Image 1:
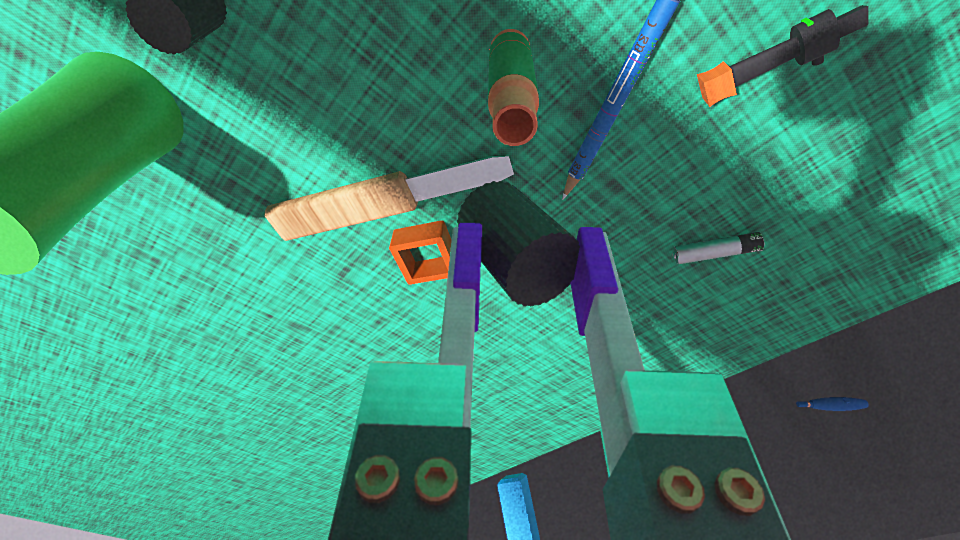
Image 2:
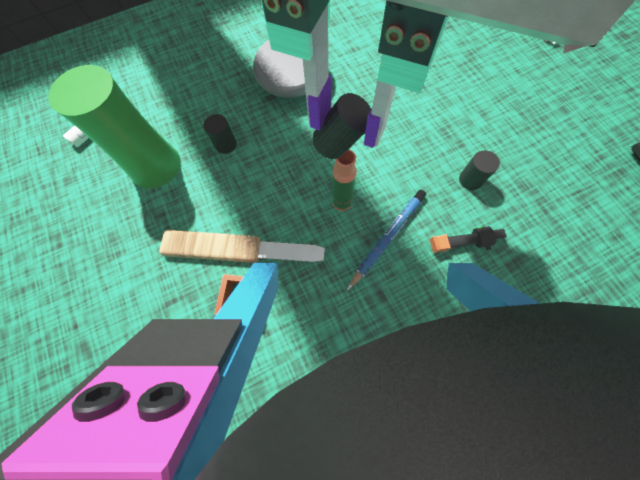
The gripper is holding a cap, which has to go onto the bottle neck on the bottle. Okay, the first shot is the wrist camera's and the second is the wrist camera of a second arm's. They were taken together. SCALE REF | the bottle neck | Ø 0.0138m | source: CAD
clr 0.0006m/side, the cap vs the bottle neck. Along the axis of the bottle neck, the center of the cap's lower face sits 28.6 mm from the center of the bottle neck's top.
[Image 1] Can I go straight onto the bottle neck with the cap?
Not yet. Swing the cap's rear end 27 degrees left and 6 degrees to the far side, pivoting on its leading end. Move the cap 7.6 mm right and 12.2 mm to the near side. Then guide it straight on.
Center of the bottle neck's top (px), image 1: (514, 126)
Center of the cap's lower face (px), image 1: (490, 215)
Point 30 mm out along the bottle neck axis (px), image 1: (518, 179)
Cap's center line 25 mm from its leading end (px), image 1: (536, 262)
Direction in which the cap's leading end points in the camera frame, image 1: [-0.42, -0.54, 0.73]
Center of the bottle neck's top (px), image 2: (345, 157)
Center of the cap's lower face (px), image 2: (329, 142)
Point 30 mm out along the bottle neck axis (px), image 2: (348, 126)
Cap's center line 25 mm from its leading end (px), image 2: (352, 116)
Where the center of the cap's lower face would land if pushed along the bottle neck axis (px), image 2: (329, 169)
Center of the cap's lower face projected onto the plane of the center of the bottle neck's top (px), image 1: (491, 162)

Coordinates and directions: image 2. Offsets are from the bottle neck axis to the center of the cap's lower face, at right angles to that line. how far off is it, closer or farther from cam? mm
closer, 9.8 mm

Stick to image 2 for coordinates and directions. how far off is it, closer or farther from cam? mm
closer, 9.8 mm

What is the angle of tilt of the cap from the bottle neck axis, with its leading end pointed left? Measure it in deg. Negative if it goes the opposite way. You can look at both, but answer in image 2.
27

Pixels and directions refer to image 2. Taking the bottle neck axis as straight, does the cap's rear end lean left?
No

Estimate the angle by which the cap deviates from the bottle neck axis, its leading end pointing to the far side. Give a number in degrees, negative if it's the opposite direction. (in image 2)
2
